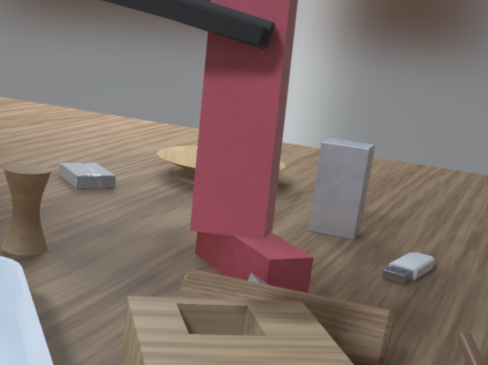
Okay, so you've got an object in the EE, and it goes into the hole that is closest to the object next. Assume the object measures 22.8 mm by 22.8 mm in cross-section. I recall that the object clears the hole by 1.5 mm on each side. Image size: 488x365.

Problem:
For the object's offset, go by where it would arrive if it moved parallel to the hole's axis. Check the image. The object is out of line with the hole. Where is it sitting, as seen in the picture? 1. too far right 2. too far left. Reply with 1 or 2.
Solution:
1

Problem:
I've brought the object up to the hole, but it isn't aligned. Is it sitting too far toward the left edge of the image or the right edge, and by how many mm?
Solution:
The right edge, 0.7 mm

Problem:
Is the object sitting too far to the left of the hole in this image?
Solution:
No

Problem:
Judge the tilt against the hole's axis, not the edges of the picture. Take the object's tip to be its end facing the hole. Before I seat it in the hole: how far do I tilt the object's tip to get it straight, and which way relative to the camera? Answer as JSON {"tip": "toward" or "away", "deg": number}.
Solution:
{"tip": "away", "deg": 7.7}

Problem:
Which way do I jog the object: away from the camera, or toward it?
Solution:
away
